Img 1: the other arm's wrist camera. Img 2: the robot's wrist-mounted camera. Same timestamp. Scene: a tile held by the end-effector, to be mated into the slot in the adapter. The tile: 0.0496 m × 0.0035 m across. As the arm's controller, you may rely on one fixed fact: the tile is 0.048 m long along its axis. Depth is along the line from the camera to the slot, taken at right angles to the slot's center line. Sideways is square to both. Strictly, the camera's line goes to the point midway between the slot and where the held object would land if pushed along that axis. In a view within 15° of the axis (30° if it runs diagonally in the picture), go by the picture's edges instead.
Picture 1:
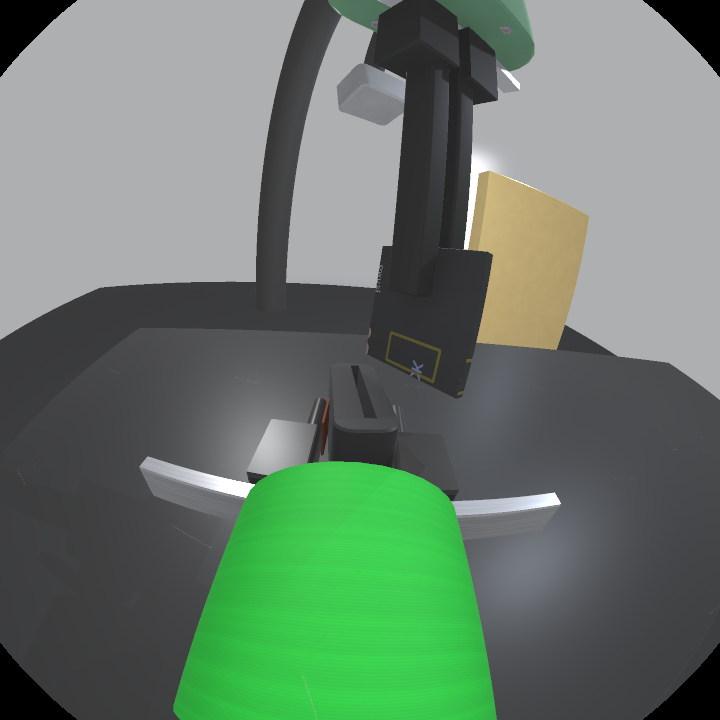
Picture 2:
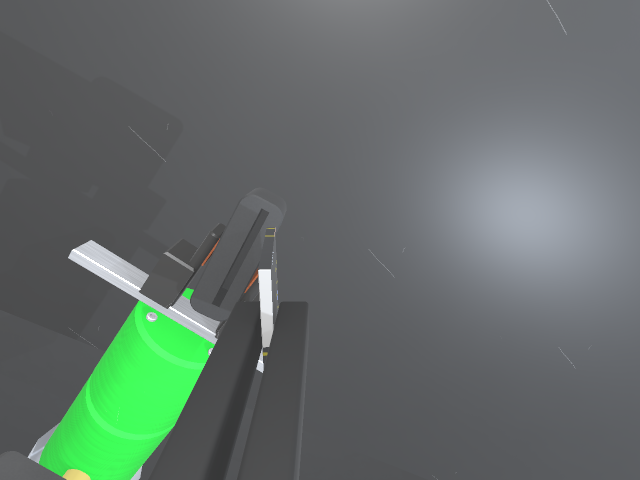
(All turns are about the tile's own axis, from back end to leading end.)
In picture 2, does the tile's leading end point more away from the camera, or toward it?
away
